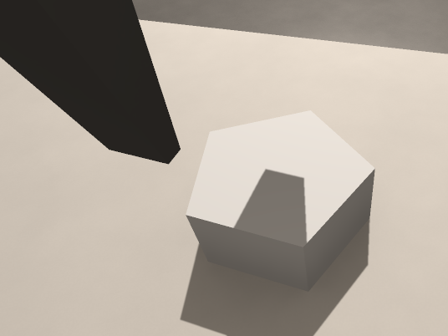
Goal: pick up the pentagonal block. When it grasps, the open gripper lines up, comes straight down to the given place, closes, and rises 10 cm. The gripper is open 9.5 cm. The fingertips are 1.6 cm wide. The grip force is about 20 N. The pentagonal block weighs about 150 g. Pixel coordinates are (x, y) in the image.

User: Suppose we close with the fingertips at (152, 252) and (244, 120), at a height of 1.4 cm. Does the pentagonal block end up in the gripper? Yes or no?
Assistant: No
